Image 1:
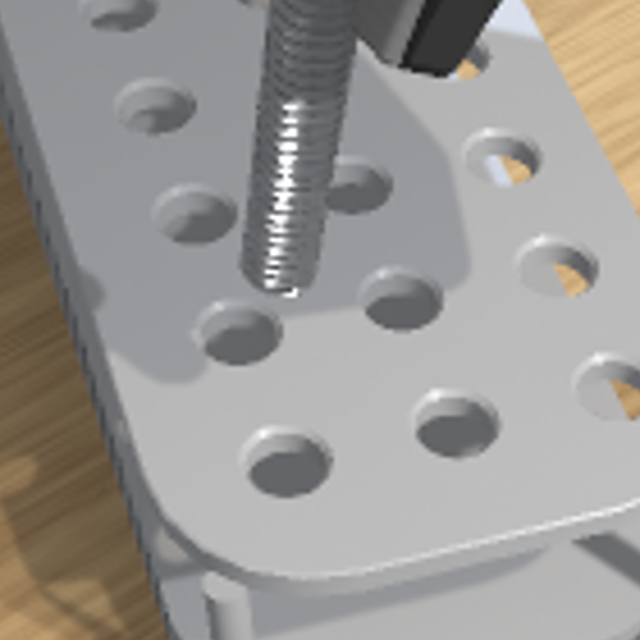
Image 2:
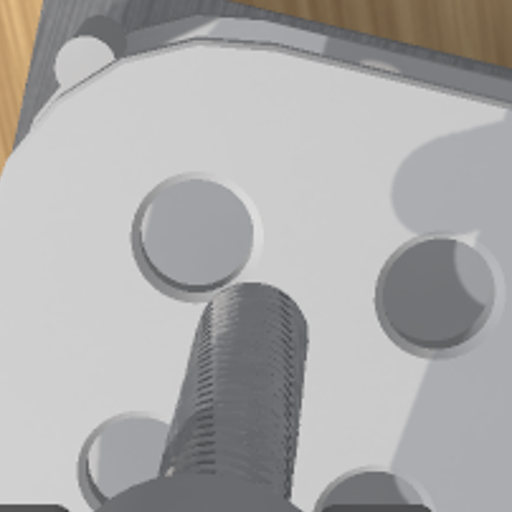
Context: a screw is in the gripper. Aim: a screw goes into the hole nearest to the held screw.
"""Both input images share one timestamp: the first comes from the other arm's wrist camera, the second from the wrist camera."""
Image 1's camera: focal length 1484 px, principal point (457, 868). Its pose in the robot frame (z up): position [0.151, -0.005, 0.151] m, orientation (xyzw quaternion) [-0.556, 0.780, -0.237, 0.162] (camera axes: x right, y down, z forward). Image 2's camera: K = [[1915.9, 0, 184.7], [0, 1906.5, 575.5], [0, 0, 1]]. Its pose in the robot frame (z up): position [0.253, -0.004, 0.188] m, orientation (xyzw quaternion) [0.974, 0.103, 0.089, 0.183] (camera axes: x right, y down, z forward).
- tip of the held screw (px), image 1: (278, 270)
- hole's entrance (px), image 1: (285, 460)
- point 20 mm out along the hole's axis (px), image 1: (276, 328)
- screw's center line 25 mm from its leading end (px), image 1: (309, 49)
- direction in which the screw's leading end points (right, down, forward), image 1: [-0.22, 0.41, 0.88]
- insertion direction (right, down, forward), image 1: [-0.06, 0.43, 0.90]
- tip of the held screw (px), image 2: (252, 333)
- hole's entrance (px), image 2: (197, 238)
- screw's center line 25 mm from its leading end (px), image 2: (225, 481)
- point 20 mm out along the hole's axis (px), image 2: (197, 288)
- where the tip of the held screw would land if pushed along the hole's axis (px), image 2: (244, 269)
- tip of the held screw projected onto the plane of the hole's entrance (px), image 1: (288, 429)

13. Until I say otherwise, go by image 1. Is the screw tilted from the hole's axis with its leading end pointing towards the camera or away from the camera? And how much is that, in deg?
away, 1 degree

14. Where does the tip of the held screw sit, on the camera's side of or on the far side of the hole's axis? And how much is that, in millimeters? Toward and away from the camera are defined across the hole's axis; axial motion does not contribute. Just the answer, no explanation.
far side, 4.6 mm

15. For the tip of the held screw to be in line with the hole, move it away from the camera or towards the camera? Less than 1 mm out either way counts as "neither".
towards

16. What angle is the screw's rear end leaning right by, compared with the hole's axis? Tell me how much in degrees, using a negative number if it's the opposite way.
9
